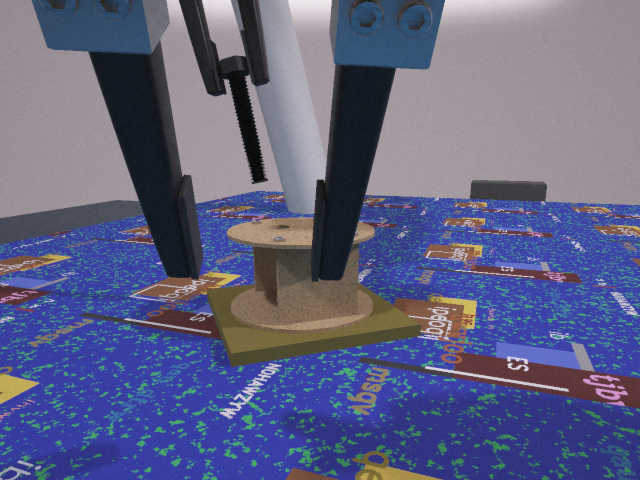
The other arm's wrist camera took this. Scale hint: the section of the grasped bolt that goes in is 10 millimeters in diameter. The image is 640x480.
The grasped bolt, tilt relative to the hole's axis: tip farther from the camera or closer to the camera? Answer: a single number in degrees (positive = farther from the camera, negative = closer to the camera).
-6.4
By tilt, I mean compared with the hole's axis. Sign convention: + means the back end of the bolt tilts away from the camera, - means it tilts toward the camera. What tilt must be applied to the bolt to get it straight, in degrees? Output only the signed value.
-6.4
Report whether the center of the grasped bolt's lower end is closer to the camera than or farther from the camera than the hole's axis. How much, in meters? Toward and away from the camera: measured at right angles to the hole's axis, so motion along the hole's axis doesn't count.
Can't tell exactly from this view: somewhere between 0.006 m farther and 0.020 m farther. A closer look or another angle would help.
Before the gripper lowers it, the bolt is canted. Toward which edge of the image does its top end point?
Left
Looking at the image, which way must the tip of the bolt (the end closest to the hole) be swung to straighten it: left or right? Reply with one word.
left
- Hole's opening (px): (280, 226)
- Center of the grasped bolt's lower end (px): (260, 182)
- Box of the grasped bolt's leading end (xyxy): [251, 180, 268, 184]
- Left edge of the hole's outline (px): (270, 227)
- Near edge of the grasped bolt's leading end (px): (259, 182)
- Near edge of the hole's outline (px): (280, 228)
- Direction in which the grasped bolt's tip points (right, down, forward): [0.20, 0.97, 0.14]
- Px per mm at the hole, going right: 1.8
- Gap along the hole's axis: 0.024 m
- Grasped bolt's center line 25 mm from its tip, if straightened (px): (258, 136)
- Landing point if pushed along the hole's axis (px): (261, 223)
